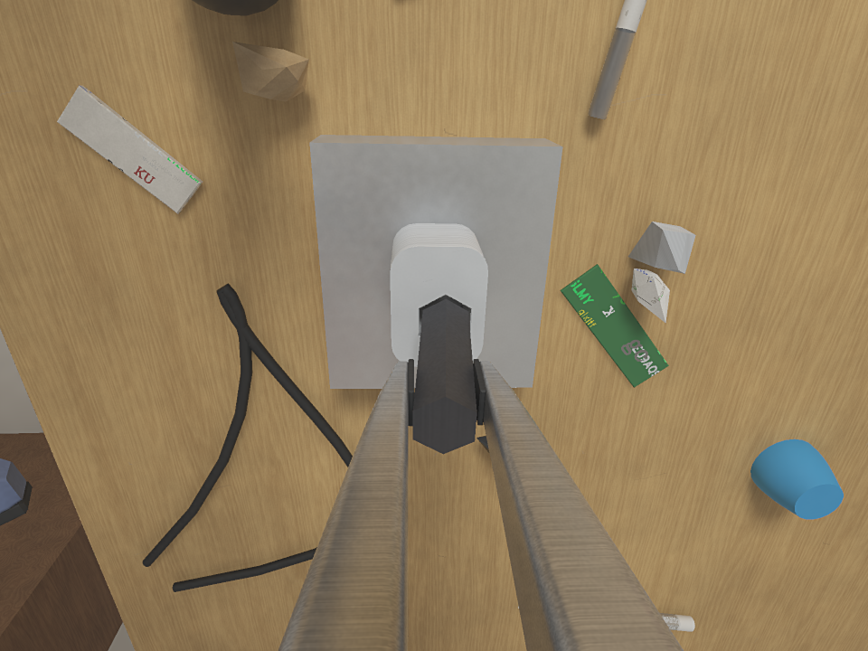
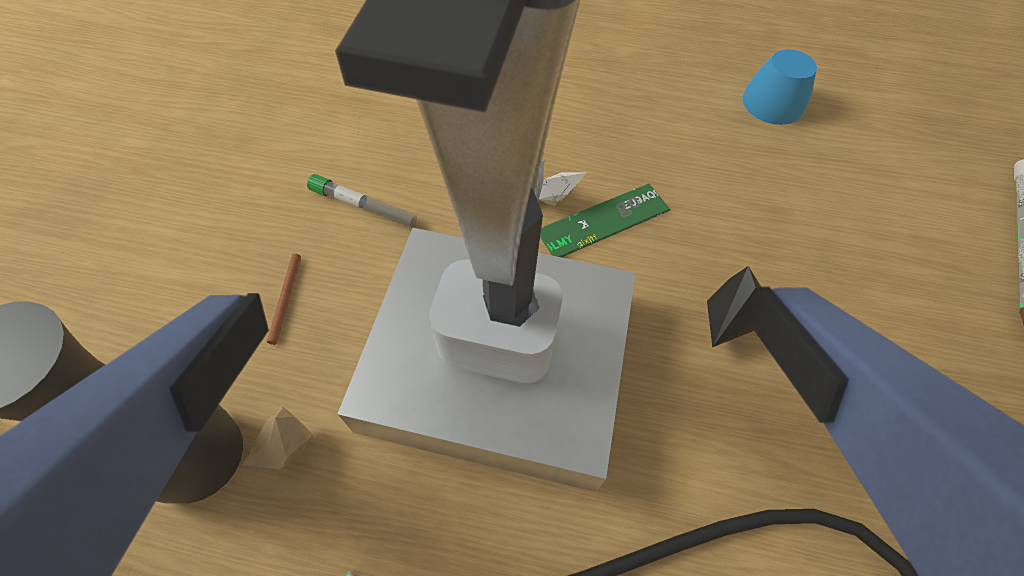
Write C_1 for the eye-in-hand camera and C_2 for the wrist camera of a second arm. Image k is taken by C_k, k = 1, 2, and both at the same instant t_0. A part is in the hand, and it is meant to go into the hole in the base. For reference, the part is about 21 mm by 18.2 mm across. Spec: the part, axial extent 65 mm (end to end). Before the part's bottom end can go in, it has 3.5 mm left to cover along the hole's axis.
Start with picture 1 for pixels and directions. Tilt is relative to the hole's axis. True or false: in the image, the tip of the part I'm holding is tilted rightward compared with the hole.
True
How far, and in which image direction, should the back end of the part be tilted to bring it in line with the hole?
4° to the right
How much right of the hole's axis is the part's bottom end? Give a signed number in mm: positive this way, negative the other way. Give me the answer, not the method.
+0.2
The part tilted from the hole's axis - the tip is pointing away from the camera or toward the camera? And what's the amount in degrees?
toward, 1°
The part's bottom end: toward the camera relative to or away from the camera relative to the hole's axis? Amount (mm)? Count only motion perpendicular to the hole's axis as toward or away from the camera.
toward, 1.8 mm
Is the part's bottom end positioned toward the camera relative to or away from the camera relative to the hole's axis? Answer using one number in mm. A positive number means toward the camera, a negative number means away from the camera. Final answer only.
+1.8
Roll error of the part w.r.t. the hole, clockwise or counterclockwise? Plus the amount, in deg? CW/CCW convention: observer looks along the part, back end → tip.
0°
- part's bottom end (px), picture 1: (445, 322)
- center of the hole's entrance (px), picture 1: (444, 322)
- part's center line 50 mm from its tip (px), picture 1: (444, 395)
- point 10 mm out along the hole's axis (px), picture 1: (446, 333)
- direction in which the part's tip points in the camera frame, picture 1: [0.02, -0.47, 0.88]
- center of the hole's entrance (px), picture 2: (511, 301)
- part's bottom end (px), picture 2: (507, 296)
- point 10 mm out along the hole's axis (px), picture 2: (511, 289)
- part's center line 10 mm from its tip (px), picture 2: (507, 286)
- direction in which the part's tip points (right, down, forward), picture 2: [-0.02, 0.44, 0.90]
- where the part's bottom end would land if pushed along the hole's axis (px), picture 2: (507, 300)
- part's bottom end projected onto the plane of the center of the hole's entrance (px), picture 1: (444, 318)
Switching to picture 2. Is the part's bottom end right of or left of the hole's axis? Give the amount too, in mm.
left, 1.7 mm
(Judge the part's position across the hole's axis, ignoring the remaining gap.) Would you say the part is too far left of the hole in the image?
Yes
